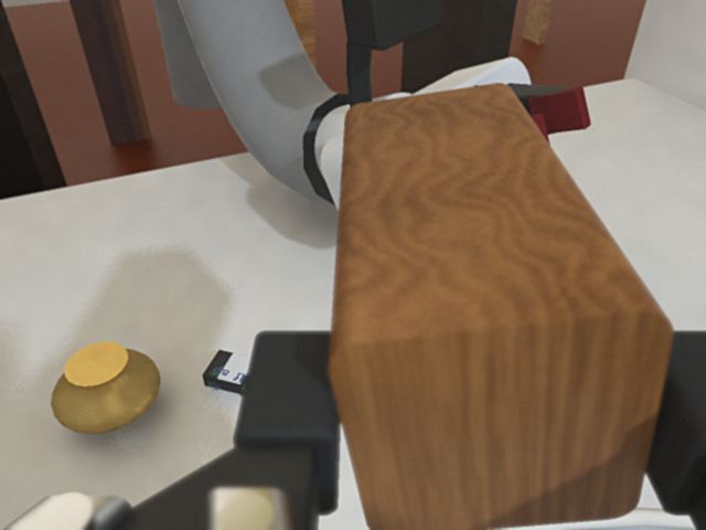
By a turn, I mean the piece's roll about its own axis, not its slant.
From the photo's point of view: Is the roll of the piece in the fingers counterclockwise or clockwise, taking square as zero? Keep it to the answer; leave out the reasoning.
counterclockwise

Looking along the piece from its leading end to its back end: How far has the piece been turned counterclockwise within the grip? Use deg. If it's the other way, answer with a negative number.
-9

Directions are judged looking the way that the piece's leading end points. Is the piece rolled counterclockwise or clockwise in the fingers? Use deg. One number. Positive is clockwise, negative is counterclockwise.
-9
